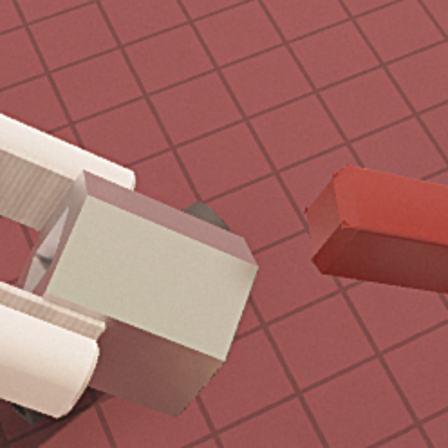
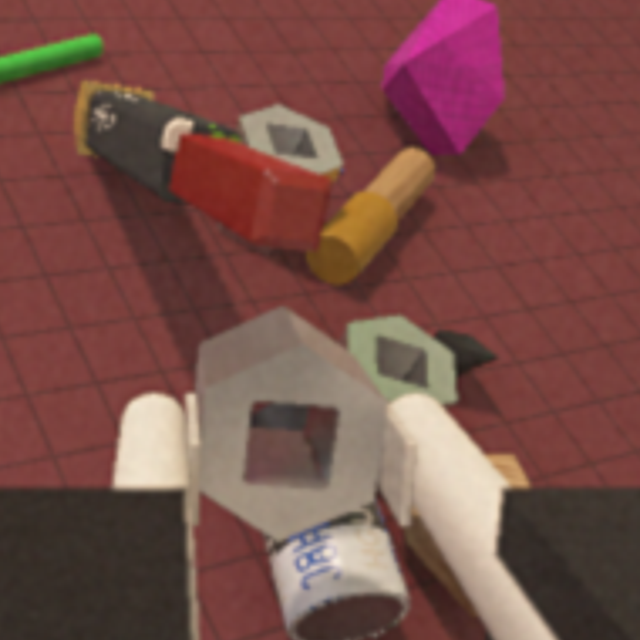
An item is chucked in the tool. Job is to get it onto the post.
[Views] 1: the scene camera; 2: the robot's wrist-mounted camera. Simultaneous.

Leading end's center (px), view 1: (212, 325)
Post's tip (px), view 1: (323, 217)
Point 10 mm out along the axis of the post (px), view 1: (263, 206)
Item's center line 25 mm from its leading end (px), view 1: (67, 268)
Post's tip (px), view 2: (296, 213)
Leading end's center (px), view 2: (272, 393)
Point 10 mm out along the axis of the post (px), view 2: (318, 224)
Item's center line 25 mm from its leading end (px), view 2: (287, 437)
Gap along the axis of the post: 4 mm
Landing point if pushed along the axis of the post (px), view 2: (264, 385)
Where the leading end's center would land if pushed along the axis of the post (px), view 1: (234, 328)
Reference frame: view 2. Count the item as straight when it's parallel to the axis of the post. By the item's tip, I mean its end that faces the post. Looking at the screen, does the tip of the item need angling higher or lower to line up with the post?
Higher
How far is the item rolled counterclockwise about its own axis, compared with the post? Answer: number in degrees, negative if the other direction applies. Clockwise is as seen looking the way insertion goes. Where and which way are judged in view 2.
+4
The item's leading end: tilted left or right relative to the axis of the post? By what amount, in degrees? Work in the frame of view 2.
Right, 15°
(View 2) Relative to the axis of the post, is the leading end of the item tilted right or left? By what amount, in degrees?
Right, 15°
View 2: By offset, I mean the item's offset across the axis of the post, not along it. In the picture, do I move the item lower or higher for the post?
Move it higher in the picture.
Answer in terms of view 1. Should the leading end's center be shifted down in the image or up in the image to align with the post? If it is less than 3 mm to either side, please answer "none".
Up
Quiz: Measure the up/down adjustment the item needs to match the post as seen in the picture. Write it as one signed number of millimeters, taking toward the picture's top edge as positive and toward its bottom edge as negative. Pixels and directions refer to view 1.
+19 mm
